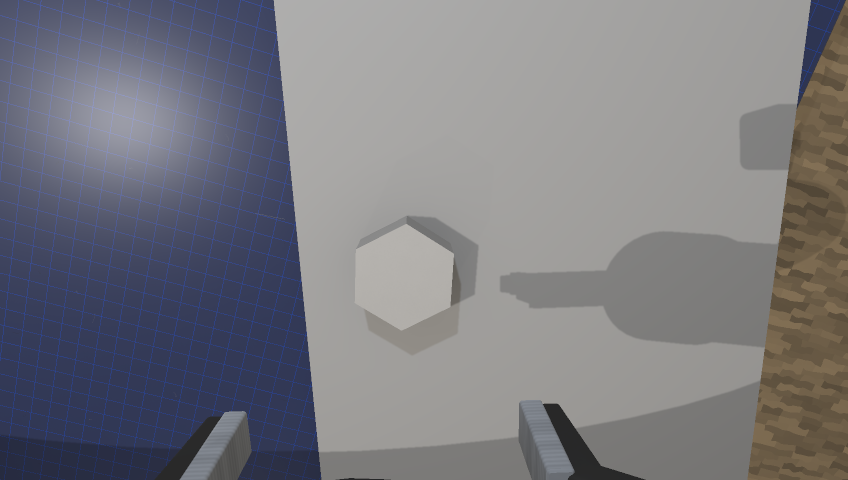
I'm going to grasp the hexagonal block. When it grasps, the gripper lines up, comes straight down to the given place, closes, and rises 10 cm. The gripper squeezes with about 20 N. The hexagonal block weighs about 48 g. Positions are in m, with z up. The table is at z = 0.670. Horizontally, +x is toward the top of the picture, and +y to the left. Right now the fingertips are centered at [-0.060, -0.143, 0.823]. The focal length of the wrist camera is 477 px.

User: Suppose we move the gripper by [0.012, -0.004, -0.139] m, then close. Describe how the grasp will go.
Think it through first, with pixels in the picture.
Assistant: Open fingertips: [342, 252] and [472, 248]
Their height above the table: 0.014 m
Way in: clear.
The fingers overlap it by 0.010 m from their tips.
Width at the pads: 0.050 m
Once gripped, the pads press on it head-on.
Weight: about 48 g
Center of mass: [404, 272], 0.013 m horizontally from the middle of where it's gripped
The pads can hold that.
Answer: It's held firmly, and lifts cleanly.
